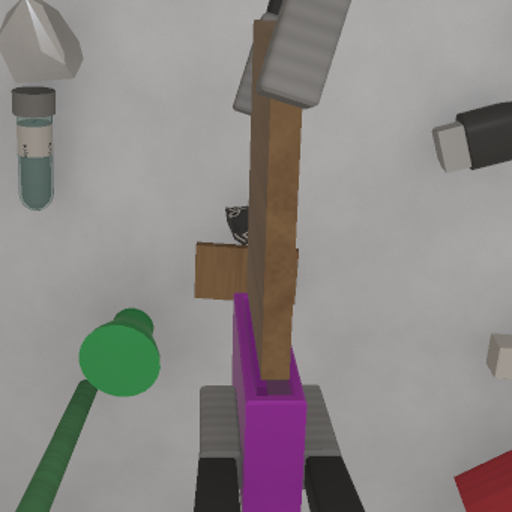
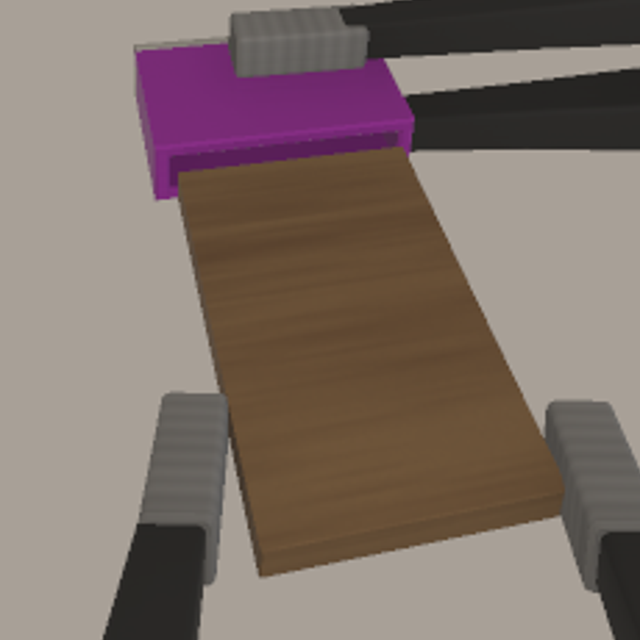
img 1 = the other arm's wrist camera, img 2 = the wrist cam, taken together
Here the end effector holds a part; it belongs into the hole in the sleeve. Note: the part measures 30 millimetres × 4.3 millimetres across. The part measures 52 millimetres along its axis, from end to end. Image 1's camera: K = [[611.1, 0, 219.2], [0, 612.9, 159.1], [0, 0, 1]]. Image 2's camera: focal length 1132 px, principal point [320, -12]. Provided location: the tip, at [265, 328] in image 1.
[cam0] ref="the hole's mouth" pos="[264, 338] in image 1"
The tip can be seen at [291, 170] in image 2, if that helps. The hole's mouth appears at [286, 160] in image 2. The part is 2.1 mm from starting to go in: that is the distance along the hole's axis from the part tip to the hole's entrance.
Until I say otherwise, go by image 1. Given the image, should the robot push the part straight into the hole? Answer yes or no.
Yes. It's lined up and straight, so push it straight in.
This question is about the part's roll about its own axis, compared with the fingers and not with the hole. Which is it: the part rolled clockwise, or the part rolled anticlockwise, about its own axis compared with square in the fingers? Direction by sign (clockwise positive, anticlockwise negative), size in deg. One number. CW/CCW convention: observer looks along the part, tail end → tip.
1
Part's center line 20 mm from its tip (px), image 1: [268, 221]
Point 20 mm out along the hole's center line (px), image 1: [268, 232]
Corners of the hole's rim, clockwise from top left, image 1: [243, 296], [269, 296], [291, 393], [257, 393]
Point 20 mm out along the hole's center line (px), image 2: [324, 269]
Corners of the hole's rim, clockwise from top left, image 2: [170, 158], [399, 132], [395, 162], [170, 189]
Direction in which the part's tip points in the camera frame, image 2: [-0.25, -0.52, 0.82]
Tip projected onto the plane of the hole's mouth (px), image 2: [288, 160]
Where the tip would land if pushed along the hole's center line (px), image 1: [264, 339]
